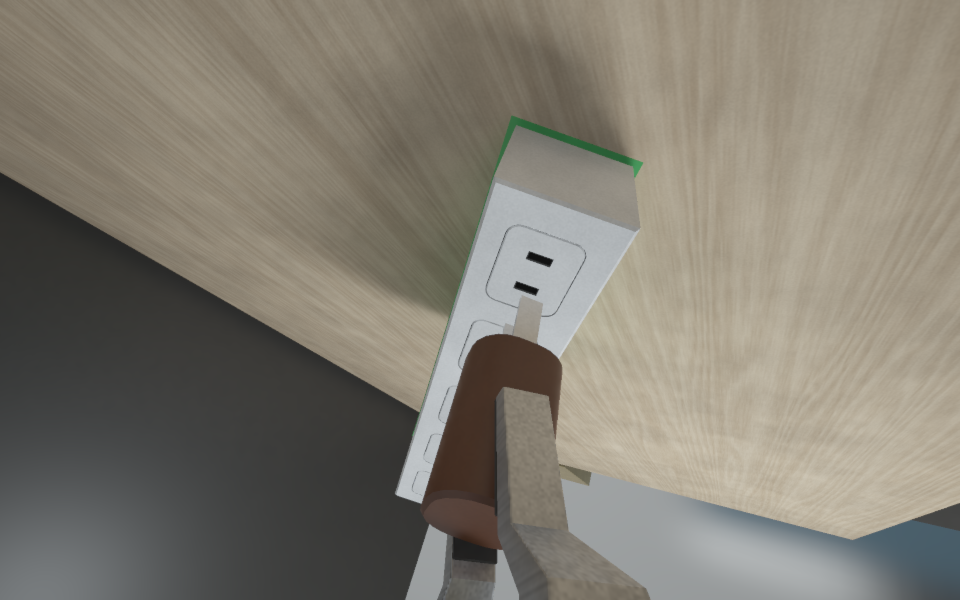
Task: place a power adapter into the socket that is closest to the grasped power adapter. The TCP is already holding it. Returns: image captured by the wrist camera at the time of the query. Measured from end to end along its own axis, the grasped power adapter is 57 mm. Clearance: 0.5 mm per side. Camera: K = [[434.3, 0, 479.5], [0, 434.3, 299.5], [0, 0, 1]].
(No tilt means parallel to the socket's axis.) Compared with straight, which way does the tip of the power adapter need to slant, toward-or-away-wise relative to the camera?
Away from the camera

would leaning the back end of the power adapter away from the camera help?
no

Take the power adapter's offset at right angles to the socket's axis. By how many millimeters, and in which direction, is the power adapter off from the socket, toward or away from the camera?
0.9 mm toward the camera

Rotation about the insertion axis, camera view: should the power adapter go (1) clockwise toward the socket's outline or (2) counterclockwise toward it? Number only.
2

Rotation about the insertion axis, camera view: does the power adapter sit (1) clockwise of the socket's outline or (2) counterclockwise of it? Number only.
1
